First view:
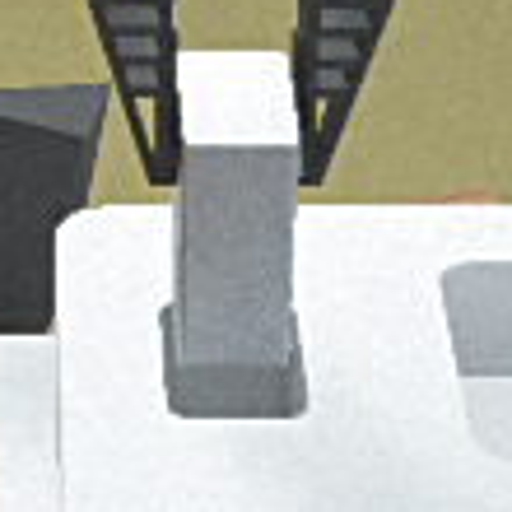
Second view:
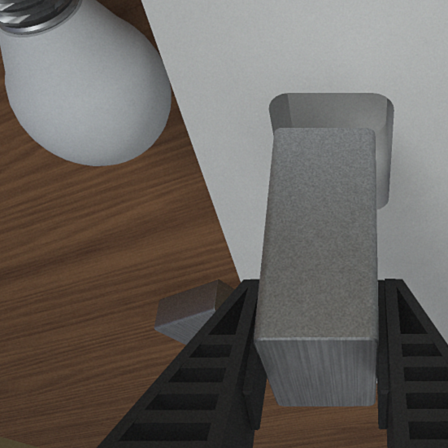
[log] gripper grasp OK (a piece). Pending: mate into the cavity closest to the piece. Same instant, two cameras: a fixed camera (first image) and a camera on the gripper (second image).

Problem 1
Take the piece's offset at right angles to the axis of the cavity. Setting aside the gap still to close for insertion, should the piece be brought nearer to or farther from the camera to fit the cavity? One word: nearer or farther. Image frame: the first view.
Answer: nearer
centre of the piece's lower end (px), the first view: [227, 316]
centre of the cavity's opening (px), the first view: [232, 358]
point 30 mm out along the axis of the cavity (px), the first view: [238, 229]
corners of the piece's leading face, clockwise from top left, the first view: [168, 268], [276, 267], [289, 367], [176, 368]
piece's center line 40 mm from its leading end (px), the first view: [235, 141]
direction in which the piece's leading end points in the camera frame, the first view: [-0.06, 0.85, 0.52]
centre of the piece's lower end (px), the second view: [328, 181]
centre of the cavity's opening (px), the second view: [334, 159]
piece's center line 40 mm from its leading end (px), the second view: [323, 333]
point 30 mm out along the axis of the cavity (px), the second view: [331, 261]
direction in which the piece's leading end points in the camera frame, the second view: [-0.01, -0.87, 0.50]
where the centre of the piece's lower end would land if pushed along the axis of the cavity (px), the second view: [329, 154]
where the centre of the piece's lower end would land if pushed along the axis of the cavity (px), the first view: [226, 352]

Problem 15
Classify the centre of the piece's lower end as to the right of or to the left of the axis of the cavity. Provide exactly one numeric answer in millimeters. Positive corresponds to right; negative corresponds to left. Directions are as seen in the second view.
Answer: -1.3

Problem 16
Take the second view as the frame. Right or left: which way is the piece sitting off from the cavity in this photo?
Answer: left
